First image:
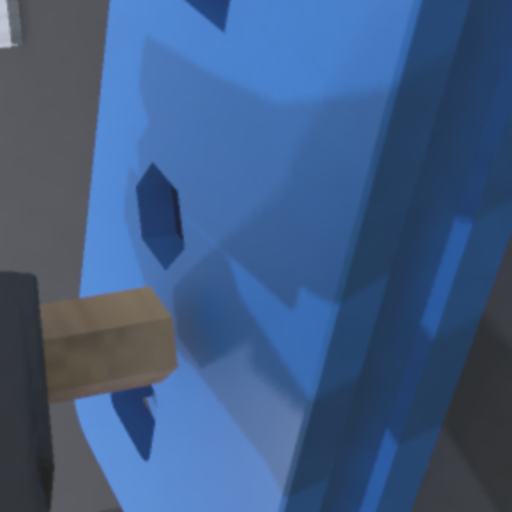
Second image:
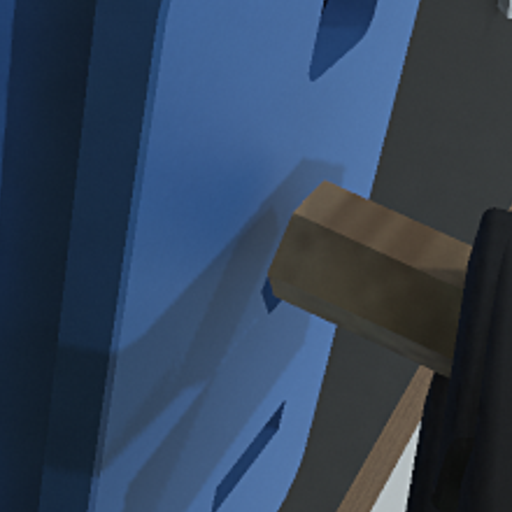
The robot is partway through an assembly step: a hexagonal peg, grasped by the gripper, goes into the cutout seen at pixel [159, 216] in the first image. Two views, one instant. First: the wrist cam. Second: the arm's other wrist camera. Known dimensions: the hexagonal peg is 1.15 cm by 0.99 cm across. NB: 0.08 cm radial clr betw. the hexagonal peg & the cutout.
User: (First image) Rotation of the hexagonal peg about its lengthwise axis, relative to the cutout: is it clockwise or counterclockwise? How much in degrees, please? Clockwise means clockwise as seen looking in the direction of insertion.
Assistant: 0°
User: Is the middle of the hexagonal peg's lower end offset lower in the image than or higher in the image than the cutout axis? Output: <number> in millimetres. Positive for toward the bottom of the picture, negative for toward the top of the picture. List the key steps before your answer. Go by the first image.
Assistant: Leading end at x=155, y=334, cutout at x=159, y=216
Gap along the axis ≈ 3.4 mm
Pushed straight in, it lands at x=182, y=329
Its miss has a component of 115.3 px toward the bottom of the picture
Scale that way ≈ 8.54 px/mm
Offset = 115.3 / 8.54 = 13.5 mm
Final answer: 13.5
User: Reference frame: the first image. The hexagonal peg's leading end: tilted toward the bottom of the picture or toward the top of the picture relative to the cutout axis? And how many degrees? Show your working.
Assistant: Leading end at x=155, y=334
10 mm back along its center line: x=76, y=349
If it were straight, that would be at x=76, y=349
The difference has a component of 0.3 px toward the top of the picture
At about 8.96 px/mm, that's 0.3 / 8.96 = 0.0 mm
Its rear end leans asin(0.0 / 10) = 0° that way
Final answer: 0°
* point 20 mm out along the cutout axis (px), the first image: x=1, y=241
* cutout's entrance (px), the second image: x=295, y=253
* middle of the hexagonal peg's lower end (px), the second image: x=299, y=237
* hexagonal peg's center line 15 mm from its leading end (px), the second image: x=448, y=306
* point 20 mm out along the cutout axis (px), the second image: x=474, y=336
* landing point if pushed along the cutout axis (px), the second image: x=266, y=222
